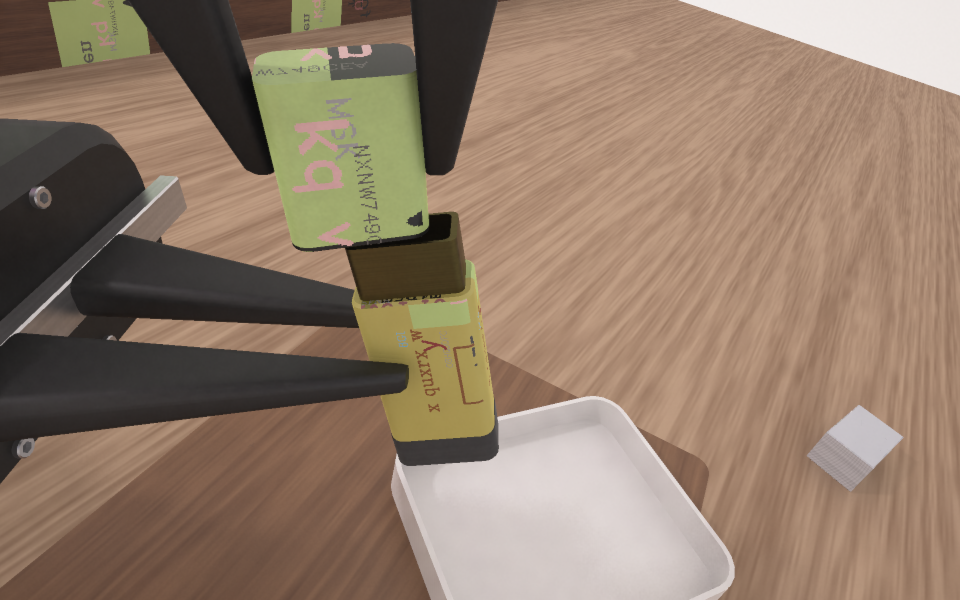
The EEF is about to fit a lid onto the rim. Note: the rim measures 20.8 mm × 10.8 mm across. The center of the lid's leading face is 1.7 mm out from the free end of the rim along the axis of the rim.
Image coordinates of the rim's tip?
[402, 230]
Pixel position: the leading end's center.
[360, 223]
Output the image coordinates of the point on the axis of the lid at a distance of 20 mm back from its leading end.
[345, 123]
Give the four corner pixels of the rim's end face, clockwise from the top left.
[353, 220], [458, 210], [456, 240], [343, 251]
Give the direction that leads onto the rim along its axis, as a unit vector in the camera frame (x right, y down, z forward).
[0.11, 0.79, 0.60]
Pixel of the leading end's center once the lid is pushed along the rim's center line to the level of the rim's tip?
[362, 231]
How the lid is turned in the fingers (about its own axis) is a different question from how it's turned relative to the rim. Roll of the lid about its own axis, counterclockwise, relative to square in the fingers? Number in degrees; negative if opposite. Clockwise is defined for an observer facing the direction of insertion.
13.3
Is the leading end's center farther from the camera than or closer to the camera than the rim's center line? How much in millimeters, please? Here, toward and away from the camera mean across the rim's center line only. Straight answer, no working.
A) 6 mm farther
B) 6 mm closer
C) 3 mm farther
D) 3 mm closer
C
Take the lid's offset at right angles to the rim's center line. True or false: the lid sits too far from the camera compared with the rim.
True
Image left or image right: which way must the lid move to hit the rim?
Image right
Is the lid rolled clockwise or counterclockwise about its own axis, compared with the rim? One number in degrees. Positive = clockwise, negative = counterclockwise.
-13.3
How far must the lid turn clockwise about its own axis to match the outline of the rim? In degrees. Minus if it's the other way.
13.3
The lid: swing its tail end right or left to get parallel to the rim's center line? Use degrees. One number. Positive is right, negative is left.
-5.6
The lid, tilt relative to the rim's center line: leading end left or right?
Left
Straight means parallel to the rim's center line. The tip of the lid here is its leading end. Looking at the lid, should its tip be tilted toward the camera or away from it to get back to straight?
toward
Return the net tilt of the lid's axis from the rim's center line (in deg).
7.2
